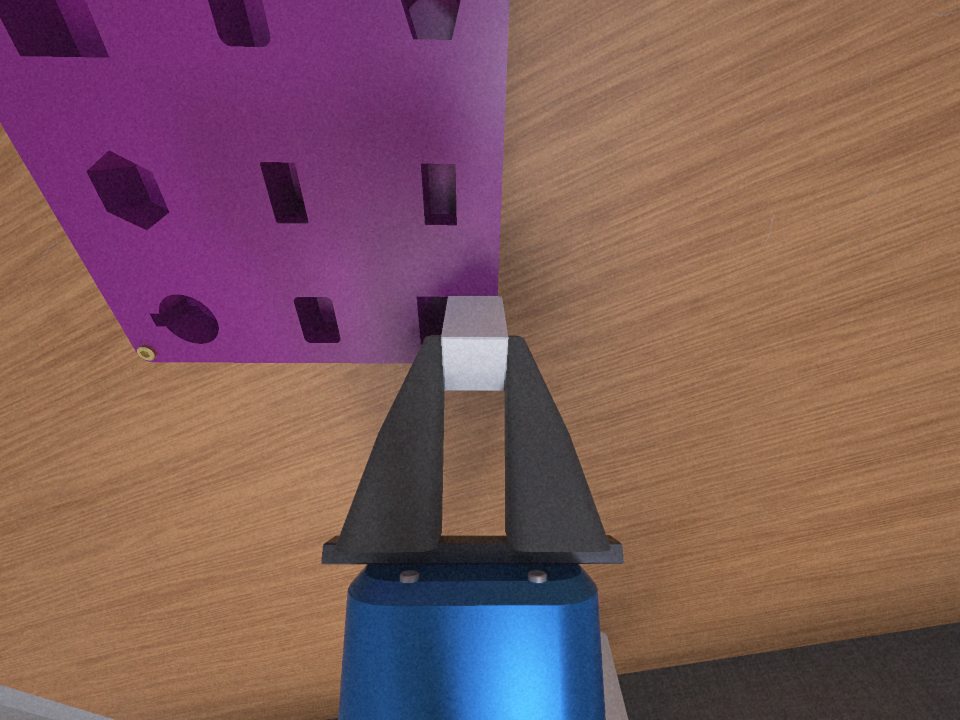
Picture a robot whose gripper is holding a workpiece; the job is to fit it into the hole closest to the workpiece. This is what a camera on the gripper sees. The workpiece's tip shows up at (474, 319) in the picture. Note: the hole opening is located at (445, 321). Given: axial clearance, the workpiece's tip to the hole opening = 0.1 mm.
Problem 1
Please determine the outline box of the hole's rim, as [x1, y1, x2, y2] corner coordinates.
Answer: [416, 296, 471, 344]
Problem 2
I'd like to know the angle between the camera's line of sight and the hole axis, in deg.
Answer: 26.9°
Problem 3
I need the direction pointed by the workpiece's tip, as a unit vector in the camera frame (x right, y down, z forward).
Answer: [-0.01, -0.54, 0.84]
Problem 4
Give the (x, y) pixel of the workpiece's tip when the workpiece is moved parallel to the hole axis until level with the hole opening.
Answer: (474, 319)
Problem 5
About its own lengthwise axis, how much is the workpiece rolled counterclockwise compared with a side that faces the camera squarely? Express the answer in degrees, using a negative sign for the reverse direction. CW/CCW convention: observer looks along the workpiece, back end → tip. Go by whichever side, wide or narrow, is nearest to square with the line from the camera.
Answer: 0.0
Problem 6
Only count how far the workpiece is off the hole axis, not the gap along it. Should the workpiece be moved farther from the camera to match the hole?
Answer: Yes
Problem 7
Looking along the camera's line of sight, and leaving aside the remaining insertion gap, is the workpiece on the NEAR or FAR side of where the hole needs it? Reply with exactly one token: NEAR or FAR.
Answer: NEAR
